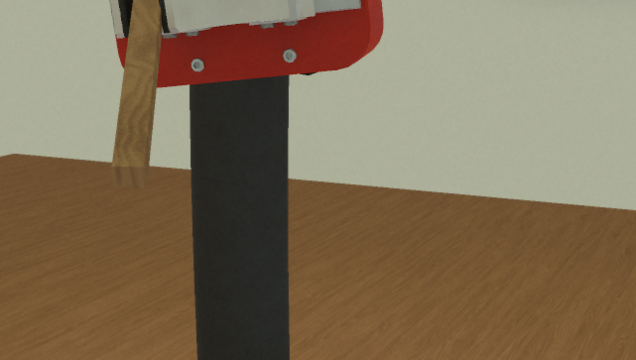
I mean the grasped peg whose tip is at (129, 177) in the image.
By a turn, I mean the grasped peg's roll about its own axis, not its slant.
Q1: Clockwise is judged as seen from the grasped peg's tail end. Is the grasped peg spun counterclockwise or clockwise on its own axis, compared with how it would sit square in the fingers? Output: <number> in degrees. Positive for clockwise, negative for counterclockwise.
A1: -15
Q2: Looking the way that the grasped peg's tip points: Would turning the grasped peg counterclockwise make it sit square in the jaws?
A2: No
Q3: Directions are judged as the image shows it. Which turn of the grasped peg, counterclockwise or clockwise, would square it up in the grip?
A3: Counterclockwise
